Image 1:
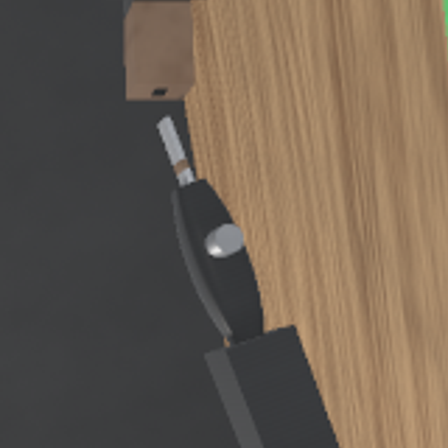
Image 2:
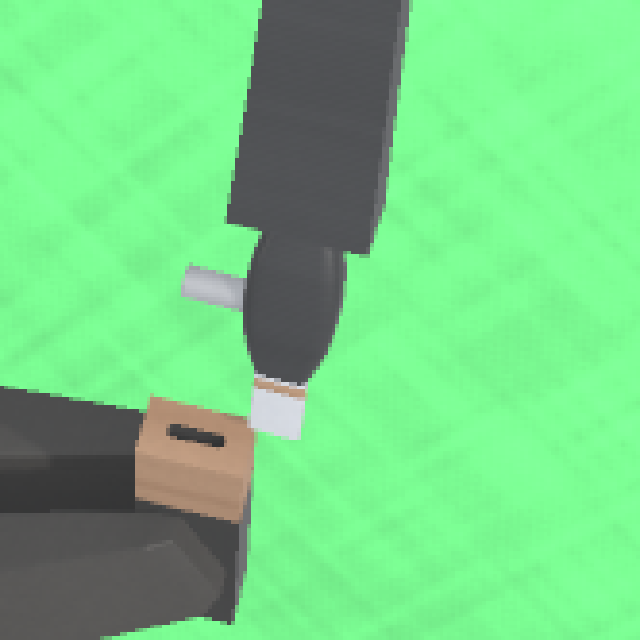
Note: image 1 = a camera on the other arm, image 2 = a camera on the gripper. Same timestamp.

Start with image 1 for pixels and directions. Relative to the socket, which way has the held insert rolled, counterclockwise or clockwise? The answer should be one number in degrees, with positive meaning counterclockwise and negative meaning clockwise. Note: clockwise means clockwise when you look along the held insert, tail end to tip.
-2
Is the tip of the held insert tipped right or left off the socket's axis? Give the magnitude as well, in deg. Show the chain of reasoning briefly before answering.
Tip at (163, 120)
20 mm back along its center line: (249, 342)
If it were straight, that would be at (171, 356)
The difference has a component of 78.7 px right
At about 11.97 px/mm, that's 78.7 / 11.97 = 6.6 mm
Its tail end leans asin(6.6 / 20) = 19° that way, so its tip points left
Final answer: 19° left
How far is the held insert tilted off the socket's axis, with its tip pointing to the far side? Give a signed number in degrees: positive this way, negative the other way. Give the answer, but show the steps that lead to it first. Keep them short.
If it were straight, the held insert would be seen about 81° from end-on
It's seen about 84° from end-on
Its tail end leans 84 - 81 = 3° to the far side, so its tip points to the near side
Final answer: -3
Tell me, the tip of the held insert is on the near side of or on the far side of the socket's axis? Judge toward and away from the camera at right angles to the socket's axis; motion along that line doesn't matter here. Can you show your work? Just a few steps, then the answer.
Image 1: tip at (163, 120), socket at (159, 92)
Image 2: tip at (273, 431), socket at (196, 435)
Let g be the gap along the axis, d the offset away from image 1's camera, and s the offset to the right in image 1
s ≈ 0.3 mm
In image 1 it looks 2.5 mm out along the axis: 0.99 g + 0.17 d = 2.5
In image 2 it looks 5.7 mm across the axis (right is positive): 1.0 d + 0.08 s = 5.7
Solving: g = 1.6 mm, d = 5.7 mm
Final answer: far side
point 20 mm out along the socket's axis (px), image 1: (167, 335)
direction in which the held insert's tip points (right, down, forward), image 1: [-0.33, -0.91, 0.25]
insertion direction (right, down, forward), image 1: [0.00, -0.96, 0.27]
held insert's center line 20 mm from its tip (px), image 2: (306, 211)
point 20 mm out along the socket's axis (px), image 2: (201, 286)
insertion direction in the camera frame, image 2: [0.02, 0.69, 0.72]
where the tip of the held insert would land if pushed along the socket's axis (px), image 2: (272, 442)
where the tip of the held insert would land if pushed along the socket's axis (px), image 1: (163, 102)
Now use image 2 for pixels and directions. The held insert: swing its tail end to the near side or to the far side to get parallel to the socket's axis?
near side
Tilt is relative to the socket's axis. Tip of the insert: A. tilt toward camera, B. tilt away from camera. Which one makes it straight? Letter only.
B
